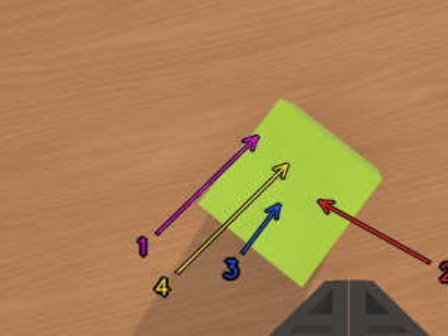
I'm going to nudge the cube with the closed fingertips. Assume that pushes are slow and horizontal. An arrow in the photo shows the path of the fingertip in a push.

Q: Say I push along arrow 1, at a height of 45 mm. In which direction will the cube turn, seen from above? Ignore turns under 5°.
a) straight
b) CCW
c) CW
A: c
